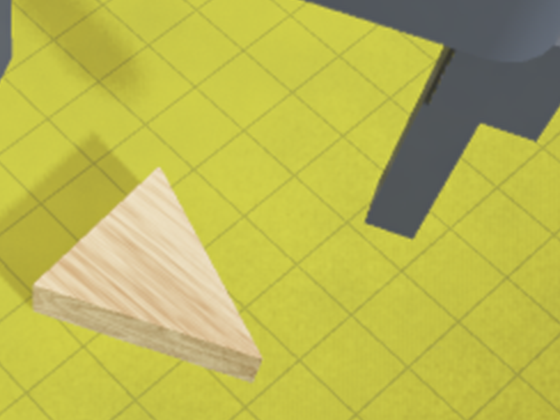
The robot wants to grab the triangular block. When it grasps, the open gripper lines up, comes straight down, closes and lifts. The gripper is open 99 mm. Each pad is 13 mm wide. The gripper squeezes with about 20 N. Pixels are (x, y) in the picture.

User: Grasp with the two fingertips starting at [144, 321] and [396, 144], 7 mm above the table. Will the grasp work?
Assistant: No.
